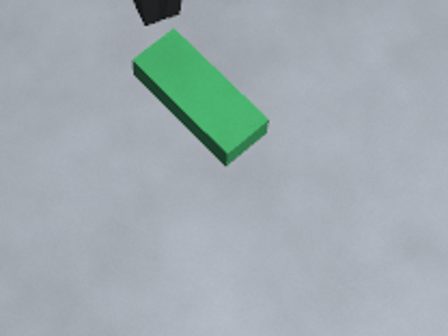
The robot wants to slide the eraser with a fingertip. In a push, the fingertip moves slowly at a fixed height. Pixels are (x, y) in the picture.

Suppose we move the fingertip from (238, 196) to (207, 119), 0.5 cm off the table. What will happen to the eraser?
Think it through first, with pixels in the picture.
In the picture, it goes mostly up.
The center of mass is at (199, 96).
The push's line passes through the center of mass.
Pushing up, through the center of mass, slides it with almost no turn.
Answer: It slides along with almost no turn.
